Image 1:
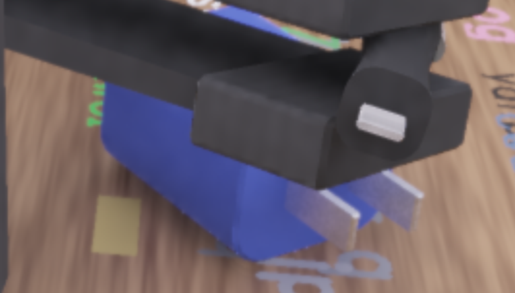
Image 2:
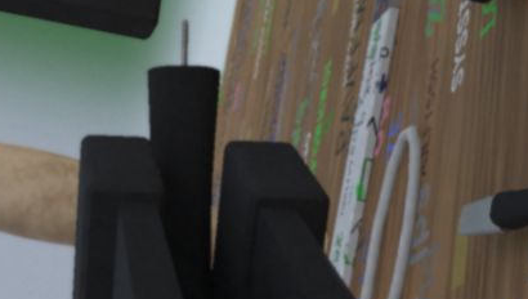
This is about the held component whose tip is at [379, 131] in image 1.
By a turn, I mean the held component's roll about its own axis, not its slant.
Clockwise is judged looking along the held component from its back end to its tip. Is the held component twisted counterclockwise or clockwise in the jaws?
Counterclockwise
